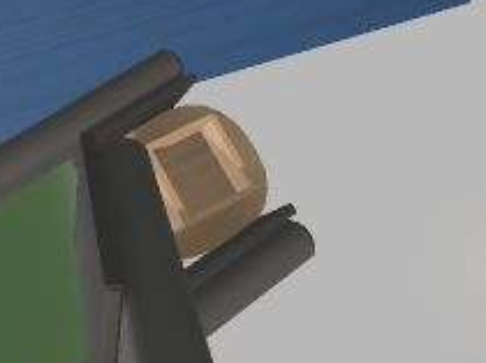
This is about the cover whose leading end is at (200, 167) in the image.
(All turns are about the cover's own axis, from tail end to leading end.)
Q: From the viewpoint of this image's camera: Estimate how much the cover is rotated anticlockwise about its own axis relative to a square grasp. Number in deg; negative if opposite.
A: -6
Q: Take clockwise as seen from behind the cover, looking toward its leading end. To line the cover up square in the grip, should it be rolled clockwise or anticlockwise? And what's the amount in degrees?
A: clockwise, 6°
